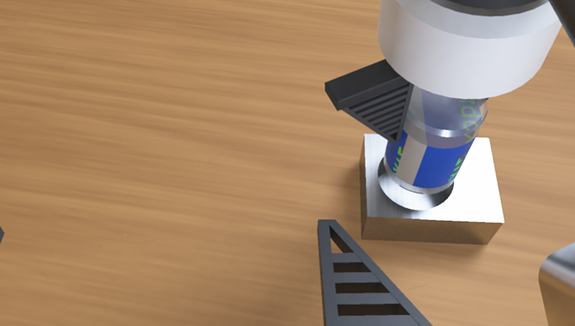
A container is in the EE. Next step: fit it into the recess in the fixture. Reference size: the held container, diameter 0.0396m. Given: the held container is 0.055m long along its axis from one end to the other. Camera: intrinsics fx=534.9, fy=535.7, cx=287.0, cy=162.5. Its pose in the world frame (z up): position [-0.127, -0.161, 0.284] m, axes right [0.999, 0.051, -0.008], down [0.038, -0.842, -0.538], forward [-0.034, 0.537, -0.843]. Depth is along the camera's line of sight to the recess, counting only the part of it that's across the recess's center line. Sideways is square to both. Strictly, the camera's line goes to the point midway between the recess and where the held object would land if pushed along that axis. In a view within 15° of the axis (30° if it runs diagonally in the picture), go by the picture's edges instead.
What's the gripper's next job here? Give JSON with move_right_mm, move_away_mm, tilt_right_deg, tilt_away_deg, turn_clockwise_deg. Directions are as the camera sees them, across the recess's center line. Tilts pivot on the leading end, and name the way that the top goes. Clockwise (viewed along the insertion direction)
{"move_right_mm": 0.2, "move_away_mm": -0.9, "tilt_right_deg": 0, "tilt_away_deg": 0, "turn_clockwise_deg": 0}
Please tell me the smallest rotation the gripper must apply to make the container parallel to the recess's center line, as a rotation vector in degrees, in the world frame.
[0, 0, 0]
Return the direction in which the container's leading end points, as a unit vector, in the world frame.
[0.00, 0.00, -1.00]
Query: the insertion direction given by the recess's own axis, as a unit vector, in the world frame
[0.00, 0.00, -1.00]
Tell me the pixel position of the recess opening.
(415, 175)
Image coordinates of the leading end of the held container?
(420, 164)
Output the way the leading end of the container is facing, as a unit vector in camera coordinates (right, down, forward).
[0.01, 0.54, 0.84]
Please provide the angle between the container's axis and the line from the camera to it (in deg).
34.8
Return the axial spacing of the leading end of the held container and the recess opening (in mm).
10.7
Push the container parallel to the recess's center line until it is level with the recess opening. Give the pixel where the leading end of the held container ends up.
(416, 174)
